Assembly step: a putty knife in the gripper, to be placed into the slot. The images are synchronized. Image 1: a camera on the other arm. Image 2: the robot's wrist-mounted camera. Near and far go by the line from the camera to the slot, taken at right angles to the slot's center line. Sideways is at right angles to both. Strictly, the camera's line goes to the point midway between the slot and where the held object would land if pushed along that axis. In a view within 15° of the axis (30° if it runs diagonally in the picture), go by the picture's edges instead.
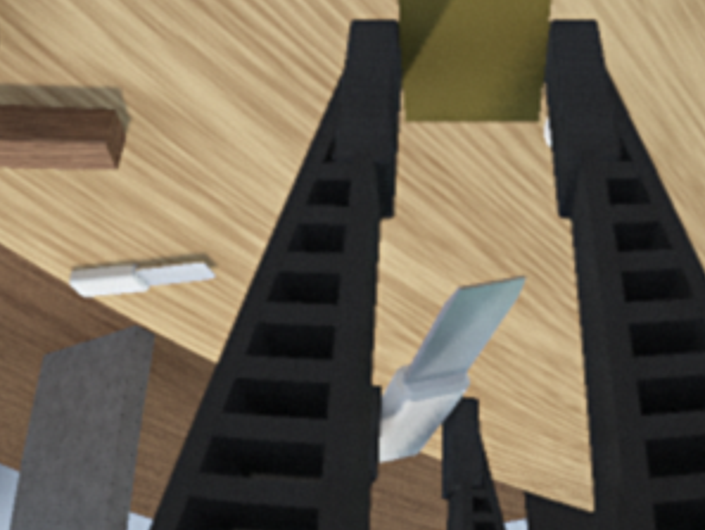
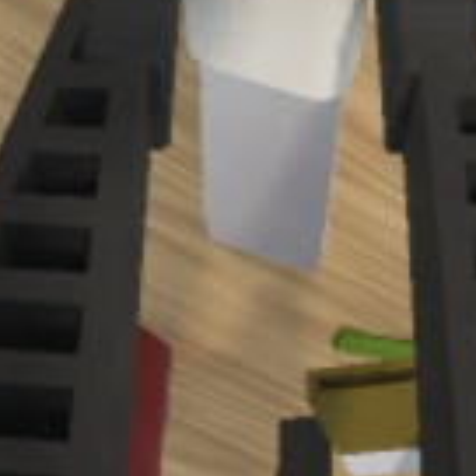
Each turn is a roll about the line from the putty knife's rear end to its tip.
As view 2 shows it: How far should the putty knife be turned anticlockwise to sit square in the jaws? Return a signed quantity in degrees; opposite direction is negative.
21

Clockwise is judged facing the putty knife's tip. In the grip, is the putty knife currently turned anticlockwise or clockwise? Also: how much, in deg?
anticlockwise, 21°

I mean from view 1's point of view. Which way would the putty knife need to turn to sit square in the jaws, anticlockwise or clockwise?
clockwise

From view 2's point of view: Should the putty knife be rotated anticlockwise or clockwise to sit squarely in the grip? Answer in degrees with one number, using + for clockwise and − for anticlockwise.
-21
